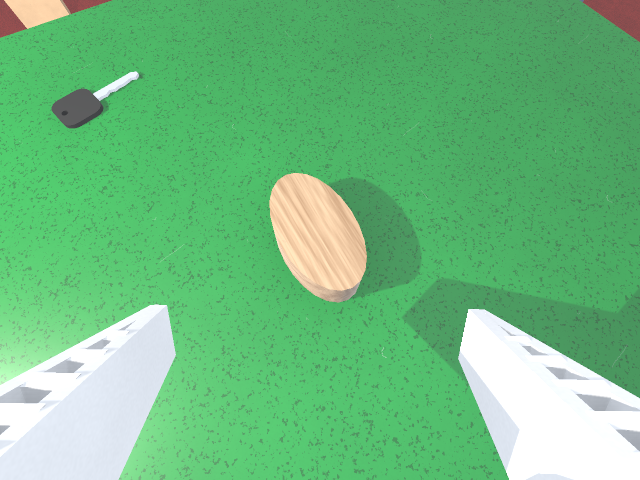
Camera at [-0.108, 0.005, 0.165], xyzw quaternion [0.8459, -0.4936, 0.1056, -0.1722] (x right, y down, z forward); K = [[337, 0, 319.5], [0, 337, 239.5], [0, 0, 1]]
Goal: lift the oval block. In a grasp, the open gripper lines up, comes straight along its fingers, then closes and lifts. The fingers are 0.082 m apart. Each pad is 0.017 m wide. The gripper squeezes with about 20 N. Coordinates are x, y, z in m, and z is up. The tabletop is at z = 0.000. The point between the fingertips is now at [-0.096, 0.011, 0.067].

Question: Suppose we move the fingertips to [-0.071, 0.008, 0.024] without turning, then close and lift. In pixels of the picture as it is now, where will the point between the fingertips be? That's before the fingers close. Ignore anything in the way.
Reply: [353, 296]

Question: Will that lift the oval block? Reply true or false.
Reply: false

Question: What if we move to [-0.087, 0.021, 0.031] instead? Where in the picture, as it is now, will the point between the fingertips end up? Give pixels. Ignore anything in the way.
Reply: [307, 313]

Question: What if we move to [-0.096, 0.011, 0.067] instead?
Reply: [318, 333]

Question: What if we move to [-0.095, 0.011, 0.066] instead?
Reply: [319, 330]

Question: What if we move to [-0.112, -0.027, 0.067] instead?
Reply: [421, 466]

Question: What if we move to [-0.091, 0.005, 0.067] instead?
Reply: [344, 327]

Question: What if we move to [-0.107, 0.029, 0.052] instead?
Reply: [251, 341]
